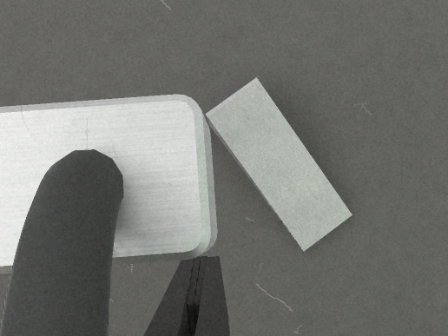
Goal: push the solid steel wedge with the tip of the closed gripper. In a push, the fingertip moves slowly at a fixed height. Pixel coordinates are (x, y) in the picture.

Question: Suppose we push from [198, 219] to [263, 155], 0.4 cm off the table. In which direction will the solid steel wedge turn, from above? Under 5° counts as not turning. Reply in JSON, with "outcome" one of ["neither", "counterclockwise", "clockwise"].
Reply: {"outcome": "neither"}
